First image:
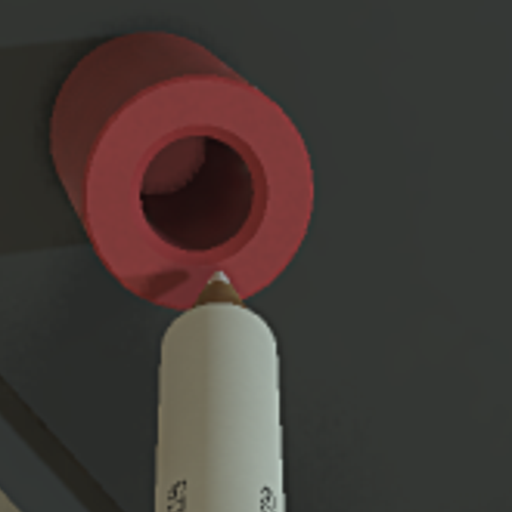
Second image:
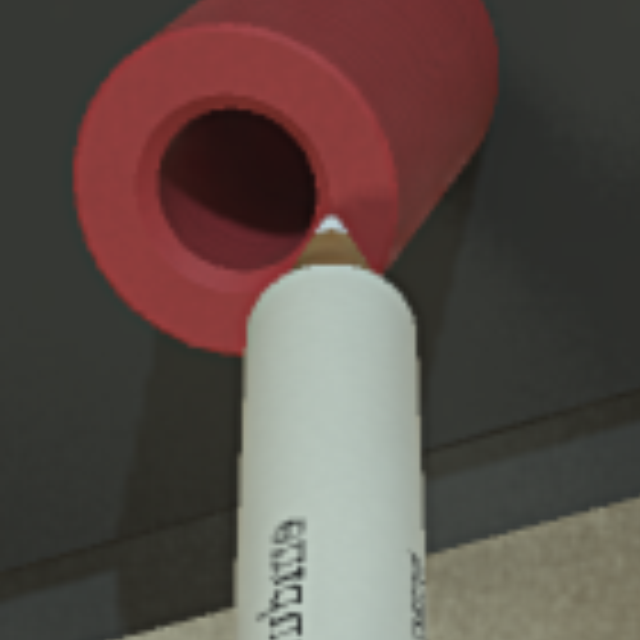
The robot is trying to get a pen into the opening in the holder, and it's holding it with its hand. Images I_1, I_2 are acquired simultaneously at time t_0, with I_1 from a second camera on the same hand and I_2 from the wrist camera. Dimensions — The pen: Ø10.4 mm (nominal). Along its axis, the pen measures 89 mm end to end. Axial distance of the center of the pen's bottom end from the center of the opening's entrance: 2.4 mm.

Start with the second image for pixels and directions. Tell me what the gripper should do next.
Swing the pen's tail end 13 deg left and 13 deg up in the image, pivoting on its leading end. Shift the pen 0.0073 m left and 0.0007 m up in the image. Then guide it straight in.
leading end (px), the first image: [218, 276]
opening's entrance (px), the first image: [198, 196]
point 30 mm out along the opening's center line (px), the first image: [254, 264]
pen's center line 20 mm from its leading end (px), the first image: [219, 389]
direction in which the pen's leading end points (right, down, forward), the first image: [0.00, -0.65, 0.76]
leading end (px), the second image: [331, 223]
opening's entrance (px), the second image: [232, 195]
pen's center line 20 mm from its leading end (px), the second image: [331, 391]
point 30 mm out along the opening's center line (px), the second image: [95, 337]
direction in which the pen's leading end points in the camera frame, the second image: [0.00, -0.65, 0.76]
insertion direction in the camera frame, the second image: [0.23, -0.45, 0.86]
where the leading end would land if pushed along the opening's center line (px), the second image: [339, 213]
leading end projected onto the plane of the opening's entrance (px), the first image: [214, 270]
